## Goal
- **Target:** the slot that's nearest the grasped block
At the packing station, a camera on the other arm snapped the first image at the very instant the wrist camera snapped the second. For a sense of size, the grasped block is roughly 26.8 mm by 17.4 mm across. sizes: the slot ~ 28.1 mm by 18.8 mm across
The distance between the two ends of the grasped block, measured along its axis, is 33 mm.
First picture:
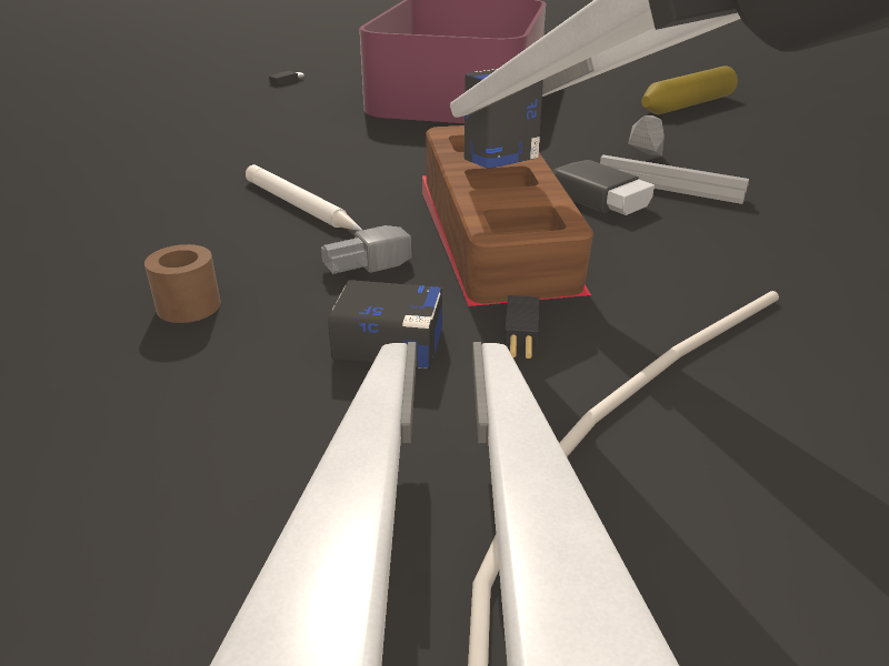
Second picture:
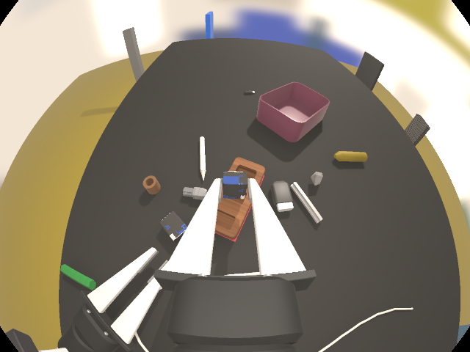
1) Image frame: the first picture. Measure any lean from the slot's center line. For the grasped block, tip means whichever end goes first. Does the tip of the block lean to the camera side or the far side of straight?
It leans to the camera side, by 8°.
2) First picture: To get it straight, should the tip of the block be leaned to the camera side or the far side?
Lean it 8° to the far side.
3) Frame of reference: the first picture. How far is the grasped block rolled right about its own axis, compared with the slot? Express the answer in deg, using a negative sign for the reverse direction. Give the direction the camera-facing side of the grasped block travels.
24
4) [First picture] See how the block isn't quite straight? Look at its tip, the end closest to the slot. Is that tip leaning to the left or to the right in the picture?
Right
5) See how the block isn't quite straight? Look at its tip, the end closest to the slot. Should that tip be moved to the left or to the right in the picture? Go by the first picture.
Left
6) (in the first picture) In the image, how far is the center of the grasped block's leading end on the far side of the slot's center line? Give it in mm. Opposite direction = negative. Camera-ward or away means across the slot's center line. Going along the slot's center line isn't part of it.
-1.3
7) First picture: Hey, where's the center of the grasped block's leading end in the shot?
(501, 158)
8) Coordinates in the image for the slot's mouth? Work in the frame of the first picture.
(501, 177)
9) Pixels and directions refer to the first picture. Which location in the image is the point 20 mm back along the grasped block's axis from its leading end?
(503, 107)
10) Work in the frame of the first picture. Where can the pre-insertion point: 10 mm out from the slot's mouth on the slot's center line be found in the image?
(502, 154)
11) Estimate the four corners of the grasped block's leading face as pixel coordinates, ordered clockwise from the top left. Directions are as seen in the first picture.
(461, 158), (513, 147), (540, 157), (488, 169)
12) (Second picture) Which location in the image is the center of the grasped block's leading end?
(233, 192)
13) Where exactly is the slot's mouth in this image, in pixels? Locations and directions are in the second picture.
(234, 194)
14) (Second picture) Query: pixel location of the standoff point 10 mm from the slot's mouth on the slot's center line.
(234, 191)
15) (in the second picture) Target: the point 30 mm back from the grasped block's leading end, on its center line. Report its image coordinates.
(235, 178)
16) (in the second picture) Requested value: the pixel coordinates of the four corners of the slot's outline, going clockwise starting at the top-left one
(228, 184), (247, 192), (241, 205), (221, 196)
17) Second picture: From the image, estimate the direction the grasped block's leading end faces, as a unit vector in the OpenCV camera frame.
[-0.06, 0.58, 0.81]
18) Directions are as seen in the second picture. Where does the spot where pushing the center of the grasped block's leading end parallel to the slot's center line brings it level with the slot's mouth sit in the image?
(233, 195)
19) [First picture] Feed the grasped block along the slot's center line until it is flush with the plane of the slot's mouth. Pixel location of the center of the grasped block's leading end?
(499, 178)
